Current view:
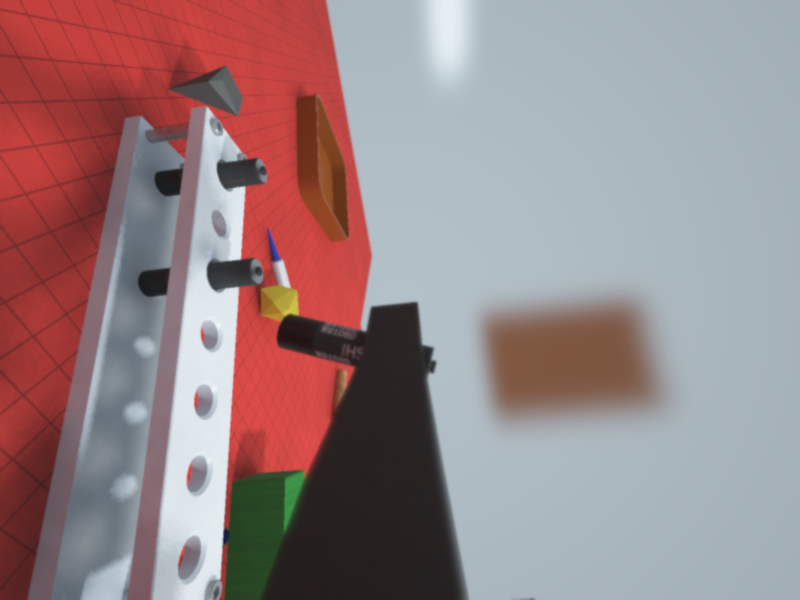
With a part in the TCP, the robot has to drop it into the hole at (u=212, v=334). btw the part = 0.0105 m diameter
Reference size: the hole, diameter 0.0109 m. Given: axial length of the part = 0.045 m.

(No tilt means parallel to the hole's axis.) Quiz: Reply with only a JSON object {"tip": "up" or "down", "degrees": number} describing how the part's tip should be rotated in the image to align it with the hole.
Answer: {"tip": "down", "degrees": 18}
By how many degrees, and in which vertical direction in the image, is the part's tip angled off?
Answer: 18° up
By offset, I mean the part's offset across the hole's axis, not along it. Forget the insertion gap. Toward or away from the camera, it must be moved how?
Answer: Away from the camera
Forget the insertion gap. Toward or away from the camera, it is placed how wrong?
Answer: Too much toward the camera
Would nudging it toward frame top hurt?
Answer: No
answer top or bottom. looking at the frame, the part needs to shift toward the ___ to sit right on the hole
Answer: top
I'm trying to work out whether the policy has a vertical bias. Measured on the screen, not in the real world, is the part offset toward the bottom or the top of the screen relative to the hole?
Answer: Bottom
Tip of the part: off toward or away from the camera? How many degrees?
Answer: Away, 5°
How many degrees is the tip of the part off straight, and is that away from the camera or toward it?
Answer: 5°, away from the camera
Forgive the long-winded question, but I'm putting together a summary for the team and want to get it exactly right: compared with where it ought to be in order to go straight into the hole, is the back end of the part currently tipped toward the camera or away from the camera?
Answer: Toward
